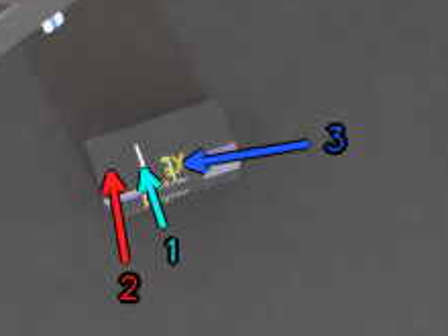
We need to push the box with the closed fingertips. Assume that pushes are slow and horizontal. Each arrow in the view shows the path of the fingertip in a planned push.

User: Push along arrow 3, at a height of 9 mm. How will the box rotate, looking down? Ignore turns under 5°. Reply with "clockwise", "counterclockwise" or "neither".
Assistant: neither
